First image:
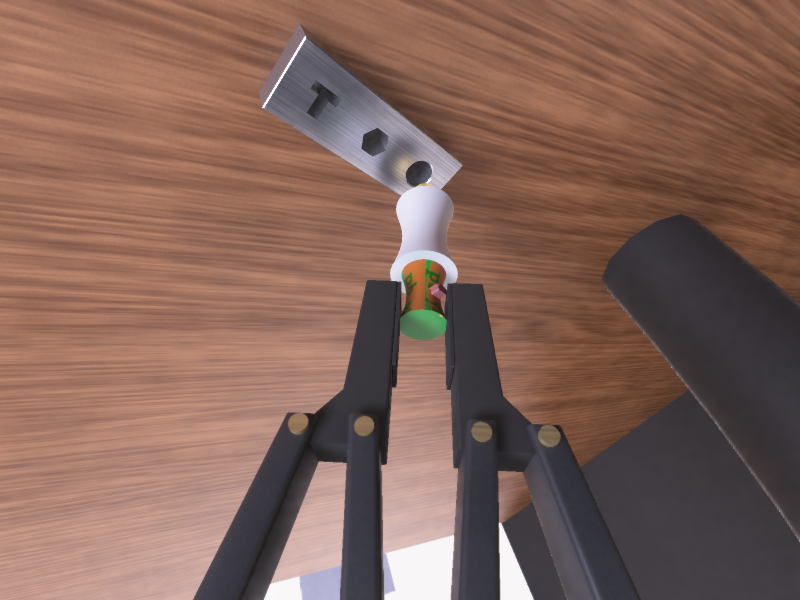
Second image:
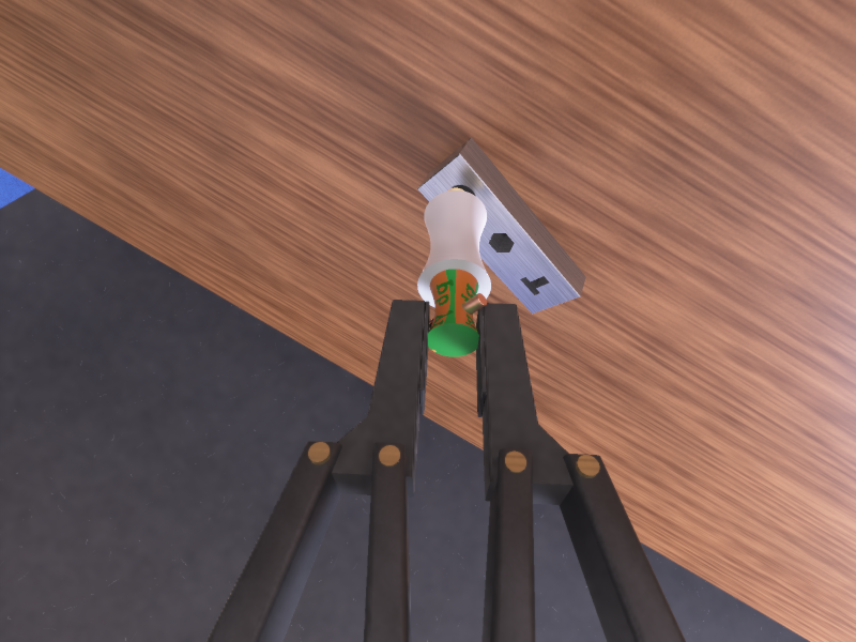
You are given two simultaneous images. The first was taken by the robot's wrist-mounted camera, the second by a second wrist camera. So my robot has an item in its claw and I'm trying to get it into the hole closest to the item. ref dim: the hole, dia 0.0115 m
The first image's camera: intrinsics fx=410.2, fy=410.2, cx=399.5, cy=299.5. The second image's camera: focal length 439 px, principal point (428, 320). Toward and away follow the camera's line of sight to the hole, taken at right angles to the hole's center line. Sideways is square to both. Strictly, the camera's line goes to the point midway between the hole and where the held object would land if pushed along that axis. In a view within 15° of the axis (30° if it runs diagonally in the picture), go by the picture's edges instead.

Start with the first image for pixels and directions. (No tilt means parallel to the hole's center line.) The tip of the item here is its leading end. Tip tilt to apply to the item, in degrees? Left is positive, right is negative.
+18°

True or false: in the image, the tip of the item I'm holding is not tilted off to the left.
True

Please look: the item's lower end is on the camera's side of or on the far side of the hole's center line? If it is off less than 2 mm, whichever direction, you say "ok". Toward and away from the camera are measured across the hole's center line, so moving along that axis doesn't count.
Far side

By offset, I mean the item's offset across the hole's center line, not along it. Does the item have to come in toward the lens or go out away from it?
in
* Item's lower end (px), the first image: (425, 193)
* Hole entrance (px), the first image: (419, 174)
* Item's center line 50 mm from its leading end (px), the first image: (423, 280)
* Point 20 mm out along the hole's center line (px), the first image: (436, 201)
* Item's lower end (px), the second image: (455, 199)
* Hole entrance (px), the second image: (462, 198)
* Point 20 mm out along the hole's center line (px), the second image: (443, 227)
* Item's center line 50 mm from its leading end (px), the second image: (454, 292)
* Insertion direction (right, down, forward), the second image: [0.39, -0.71, 0.59]
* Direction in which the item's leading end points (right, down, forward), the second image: [0.05, -0.76, 0.65]
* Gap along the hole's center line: 7.3 mm
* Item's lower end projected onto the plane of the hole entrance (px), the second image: (462, 188)
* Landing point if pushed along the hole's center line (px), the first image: (419, 183)

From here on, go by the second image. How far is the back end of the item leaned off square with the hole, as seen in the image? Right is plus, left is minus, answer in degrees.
18°

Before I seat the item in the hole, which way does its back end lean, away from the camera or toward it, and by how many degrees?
Toward the camera, by 9 degrees.

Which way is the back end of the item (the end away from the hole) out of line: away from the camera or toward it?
Toward it

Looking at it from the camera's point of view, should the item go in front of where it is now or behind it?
behind
